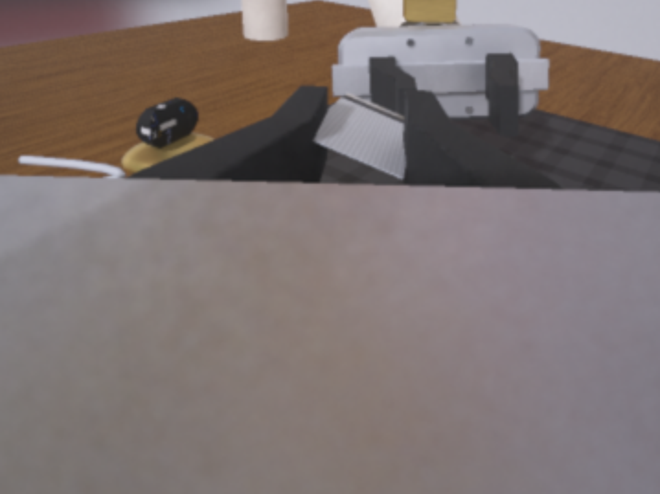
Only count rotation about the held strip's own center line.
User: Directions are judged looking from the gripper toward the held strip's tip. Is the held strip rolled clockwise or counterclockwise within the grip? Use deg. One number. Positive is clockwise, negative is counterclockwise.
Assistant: 20.3
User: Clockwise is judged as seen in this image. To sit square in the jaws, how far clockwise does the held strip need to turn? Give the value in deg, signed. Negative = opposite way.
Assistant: -20.3
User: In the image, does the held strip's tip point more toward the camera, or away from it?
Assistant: Away
